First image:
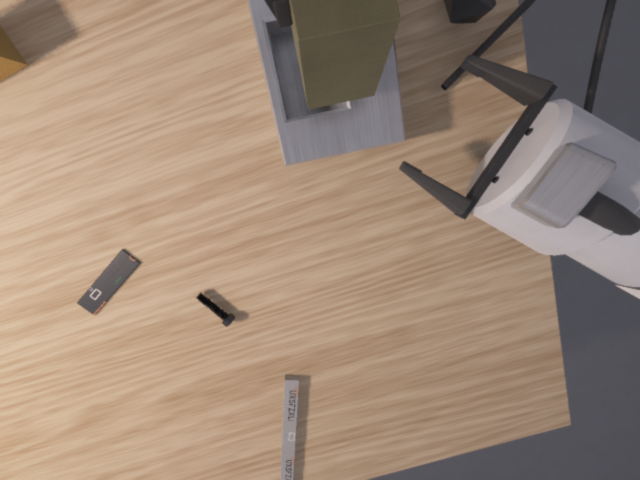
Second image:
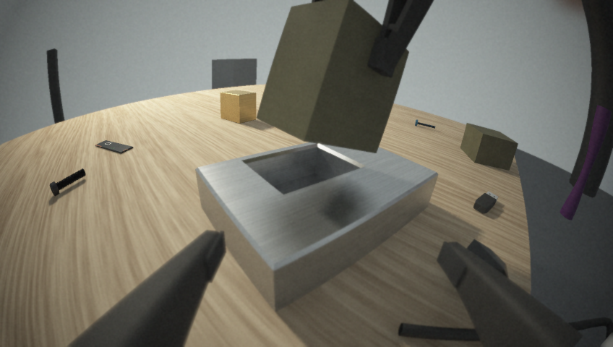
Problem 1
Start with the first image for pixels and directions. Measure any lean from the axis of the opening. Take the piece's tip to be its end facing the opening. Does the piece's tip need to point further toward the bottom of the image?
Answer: No
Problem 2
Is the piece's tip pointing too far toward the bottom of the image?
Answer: Yes
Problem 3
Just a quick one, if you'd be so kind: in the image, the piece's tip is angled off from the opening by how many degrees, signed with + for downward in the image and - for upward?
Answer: +16°
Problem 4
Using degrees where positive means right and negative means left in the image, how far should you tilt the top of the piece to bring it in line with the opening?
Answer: 2°
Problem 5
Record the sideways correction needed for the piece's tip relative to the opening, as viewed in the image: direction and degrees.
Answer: Left, 2°
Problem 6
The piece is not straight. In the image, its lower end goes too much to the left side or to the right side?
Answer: right
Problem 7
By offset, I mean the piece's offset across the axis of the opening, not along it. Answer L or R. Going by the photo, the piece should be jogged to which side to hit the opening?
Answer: L
